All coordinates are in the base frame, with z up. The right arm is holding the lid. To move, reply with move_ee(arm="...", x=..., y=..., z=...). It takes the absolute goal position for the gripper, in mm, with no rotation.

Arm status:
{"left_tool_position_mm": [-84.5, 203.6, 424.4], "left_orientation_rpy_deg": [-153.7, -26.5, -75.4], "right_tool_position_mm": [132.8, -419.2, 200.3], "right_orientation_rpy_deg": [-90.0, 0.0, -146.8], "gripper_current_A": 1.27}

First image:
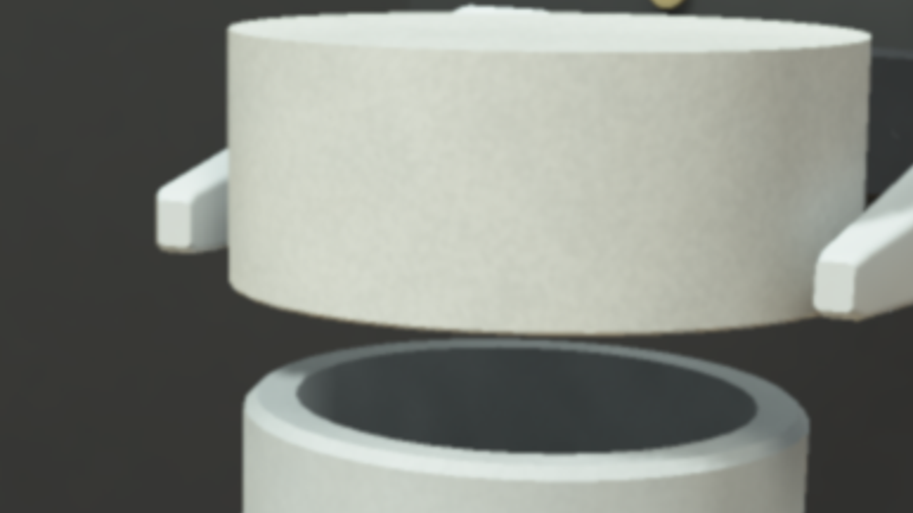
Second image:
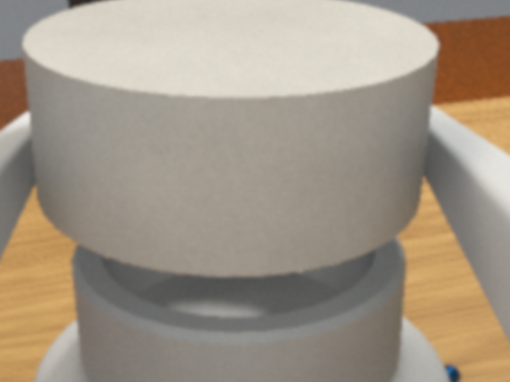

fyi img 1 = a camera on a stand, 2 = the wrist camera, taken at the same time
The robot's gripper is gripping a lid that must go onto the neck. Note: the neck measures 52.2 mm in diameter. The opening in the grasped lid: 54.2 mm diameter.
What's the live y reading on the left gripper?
203.6 mm

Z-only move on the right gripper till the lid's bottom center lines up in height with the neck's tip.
move_ee(arm="right", x=132.8, y=-419.2, z=189.4)
